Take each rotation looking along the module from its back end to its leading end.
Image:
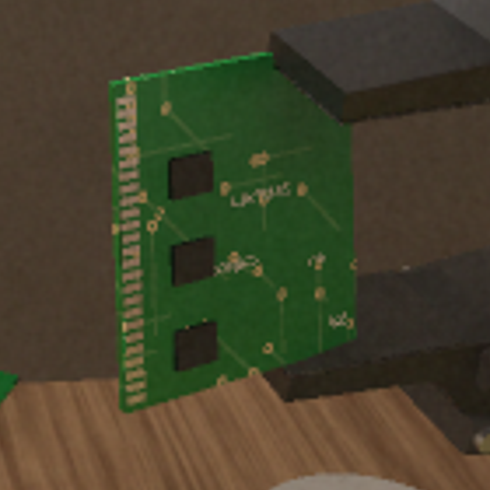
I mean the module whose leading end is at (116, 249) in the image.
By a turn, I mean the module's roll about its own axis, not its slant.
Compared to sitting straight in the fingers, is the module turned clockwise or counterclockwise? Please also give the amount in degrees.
clockwise, 18°
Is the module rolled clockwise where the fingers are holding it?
yes
